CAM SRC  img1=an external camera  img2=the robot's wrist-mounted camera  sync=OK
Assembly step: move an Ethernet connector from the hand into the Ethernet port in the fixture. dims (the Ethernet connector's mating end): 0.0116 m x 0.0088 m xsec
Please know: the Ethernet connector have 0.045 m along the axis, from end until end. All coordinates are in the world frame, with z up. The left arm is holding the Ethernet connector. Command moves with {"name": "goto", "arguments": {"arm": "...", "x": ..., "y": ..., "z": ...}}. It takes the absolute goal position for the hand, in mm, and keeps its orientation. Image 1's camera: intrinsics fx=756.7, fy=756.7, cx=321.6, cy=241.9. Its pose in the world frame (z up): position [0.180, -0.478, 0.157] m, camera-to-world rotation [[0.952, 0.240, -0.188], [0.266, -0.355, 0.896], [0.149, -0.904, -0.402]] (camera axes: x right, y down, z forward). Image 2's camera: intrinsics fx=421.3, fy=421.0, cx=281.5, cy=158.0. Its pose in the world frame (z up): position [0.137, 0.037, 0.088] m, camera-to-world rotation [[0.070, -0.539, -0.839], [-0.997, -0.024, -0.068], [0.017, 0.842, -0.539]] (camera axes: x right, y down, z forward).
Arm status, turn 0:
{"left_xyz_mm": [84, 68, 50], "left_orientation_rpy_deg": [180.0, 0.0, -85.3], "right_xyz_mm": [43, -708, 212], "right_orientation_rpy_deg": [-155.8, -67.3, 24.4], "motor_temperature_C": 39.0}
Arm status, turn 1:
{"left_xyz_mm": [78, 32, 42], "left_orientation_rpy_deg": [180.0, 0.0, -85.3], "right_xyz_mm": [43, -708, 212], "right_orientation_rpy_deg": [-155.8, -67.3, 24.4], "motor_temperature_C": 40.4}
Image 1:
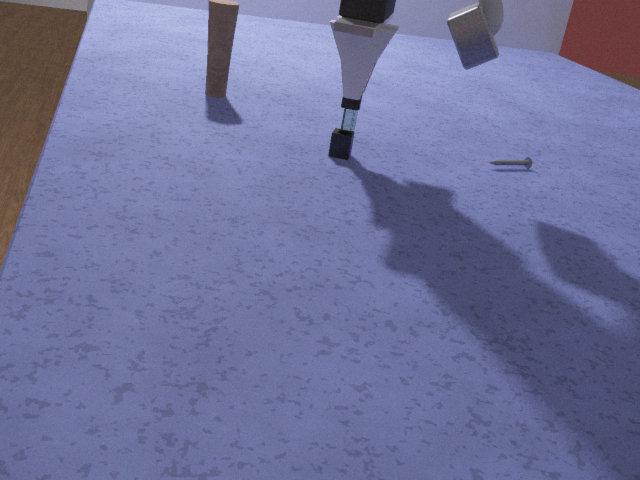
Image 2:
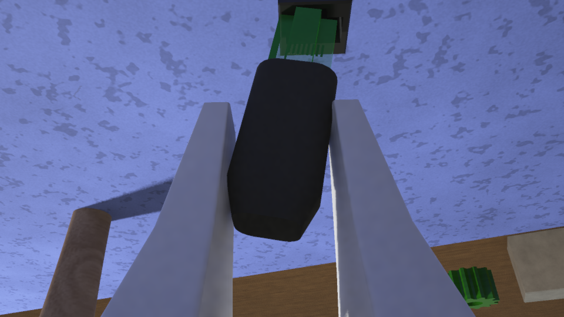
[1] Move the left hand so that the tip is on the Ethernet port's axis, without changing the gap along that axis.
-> {"name": "goto", "arguments": {"arm": "left", "x": 77, "y": 31, "z": 42}}

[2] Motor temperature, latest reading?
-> 40.4 C

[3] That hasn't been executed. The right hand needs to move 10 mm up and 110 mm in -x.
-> {"name": "goto", "arguments": {"arm": "right", "x": -67, "y": -708, "z": 222}}
